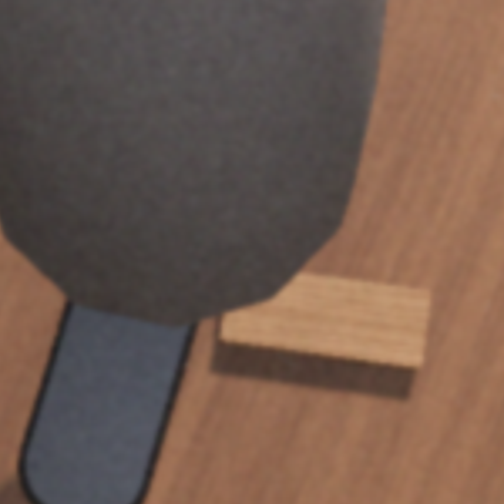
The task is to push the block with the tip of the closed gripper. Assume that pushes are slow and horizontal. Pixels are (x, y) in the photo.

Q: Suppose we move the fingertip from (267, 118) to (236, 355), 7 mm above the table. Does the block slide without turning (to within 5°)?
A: No.
